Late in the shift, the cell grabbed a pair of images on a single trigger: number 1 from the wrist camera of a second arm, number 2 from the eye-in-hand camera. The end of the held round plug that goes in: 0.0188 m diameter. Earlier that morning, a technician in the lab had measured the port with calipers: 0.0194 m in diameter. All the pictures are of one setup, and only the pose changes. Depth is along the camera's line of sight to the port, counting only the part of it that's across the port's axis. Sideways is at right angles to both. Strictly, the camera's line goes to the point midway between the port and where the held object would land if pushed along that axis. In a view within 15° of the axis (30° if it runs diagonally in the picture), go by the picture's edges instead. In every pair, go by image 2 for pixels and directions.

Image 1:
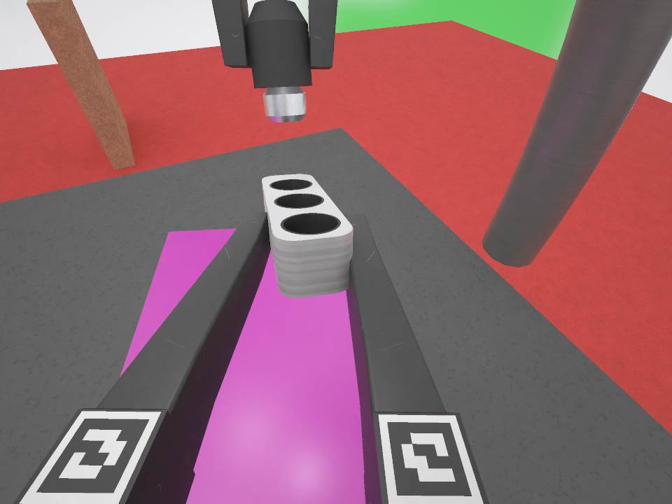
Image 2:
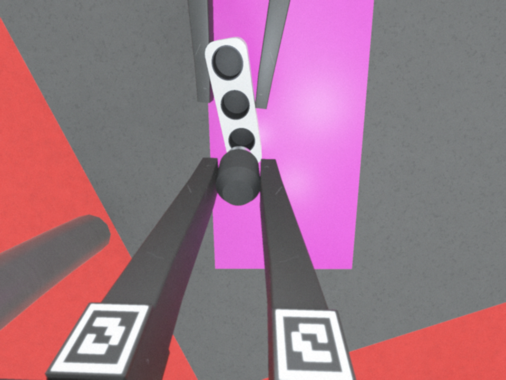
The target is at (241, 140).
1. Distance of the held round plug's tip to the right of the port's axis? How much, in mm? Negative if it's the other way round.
0.0
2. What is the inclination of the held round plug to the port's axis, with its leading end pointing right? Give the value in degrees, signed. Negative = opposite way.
-2
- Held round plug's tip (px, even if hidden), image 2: (239, 157)
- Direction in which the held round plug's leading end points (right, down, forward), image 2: [-0.03, -0.55, 0.83]

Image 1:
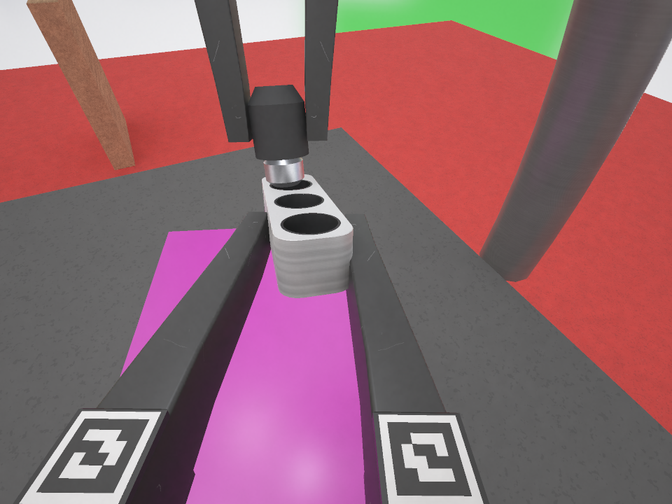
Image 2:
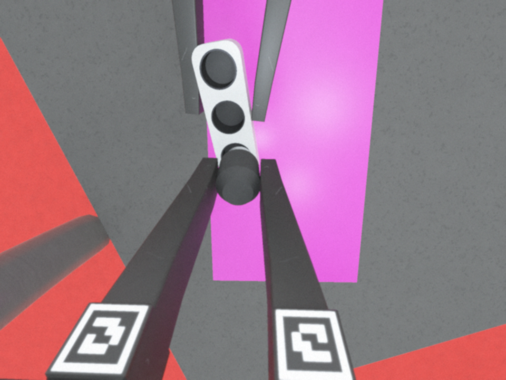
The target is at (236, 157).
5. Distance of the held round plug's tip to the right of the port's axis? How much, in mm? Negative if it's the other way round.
2.4
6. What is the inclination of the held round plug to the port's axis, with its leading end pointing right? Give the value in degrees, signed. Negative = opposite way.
-3
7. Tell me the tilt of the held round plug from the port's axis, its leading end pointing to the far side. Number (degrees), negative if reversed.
1
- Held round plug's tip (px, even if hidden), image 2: (239, 157)
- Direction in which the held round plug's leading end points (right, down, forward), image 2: [-0.02, -0.54, 0.84]

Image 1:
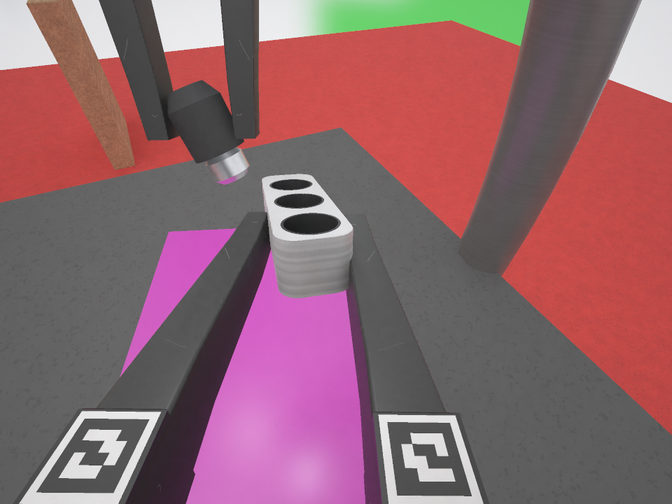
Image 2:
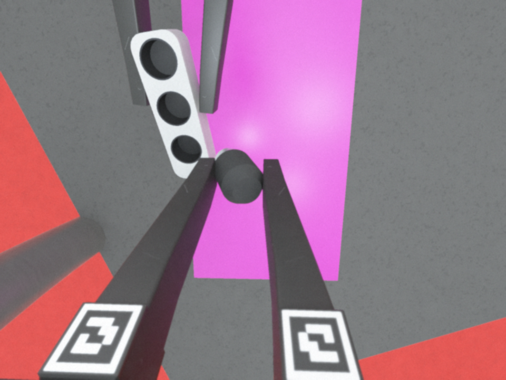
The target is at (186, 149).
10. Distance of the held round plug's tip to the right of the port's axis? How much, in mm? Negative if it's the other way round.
27.4
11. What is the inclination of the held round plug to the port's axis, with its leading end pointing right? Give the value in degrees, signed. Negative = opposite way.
-18
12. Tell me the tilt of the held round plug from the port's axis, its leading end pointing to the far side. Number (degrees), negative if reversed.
11
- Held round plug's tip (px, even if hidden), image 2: (227, 159)
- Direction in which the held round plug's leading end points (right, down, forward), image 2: [-0.33, -0.49, 0.81]
